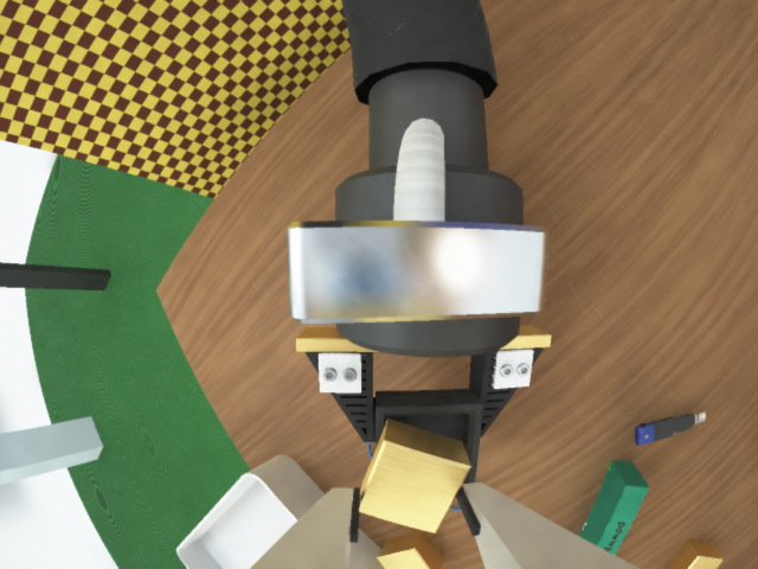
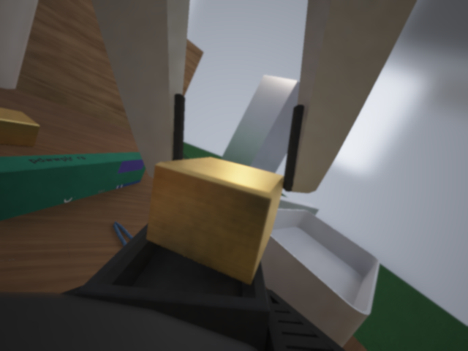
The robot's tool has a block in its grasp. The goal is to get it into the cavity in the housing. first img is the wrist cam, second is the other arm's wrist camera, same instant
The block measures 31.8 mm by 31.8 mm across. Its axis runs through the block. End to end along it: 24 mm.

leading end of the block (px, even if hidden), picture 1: (411, 462)
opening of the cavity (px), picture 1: (428, 454)
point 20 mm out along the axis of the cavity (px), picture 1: (437, 477)
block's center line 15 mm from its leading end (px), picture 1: (411, 479)
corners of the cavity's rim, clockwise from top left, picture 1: (388, 418), (471, 414), (464, 485), (387, 489)
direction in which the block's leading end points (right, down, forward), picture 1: [0.11, 0.01, 0.99]
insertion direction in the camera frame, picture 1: [0.00, 0.00, 1.00]
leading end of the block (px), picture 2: (217, 237)
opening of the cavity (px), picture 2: (193, 247)
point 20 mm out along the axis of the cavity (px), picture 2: (197, 189)
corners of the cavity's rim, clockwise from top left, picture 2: (162, 220), (243, 228), (247, 291), (110, 278)
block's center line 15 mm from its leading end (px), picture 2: (226, 196)
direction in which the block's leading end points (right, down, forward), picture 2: [-0.19, 0.96, 0.20]
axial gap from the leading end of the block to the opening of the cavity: 3.2 mm
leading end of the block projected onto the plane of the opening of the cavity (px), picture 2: (217, 246)
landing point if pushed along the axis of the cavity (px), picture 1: (410, 458)

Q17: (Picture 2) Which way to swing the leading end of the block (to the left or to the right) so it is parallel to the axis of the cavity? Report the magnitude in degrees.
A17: right, 6 deg

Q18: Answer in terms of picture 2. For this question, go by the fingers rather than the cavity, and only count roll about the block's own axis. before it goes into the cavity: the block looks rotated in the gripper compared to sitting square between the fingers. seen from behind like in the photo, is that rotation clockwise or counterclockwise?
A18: clockwise

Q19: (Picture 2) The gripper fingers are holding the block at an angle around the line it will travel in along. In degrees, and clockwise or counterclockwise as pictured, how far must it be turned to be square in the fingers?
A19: 19 degrees, counterclockwise

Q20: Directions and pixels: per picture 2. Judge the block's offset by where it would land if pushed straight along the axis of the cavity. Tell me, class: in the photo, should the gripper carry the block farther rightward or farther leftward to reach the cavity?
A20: It should carry it farther leftward.

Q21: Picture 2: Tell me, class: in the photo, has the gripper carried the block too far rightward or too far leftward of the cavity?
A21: It has carried it too far rightward.

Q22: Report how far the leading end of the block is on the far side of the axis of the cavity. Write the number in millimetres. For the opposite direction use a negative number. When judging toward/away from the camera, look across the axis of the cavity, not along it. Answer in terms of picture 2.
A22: 0.8

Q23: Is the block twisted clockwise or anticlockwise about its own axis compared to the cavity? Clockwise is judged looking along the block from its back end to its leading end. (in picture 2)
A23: clockwise

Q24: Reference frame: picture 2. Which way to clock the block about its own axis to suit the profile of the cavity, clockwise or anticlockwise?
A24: anticlockwise

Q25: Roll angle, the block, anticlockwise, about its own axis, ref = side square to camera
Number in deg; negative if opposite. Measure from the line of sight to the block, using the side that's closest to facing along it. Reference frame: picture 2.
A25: -19
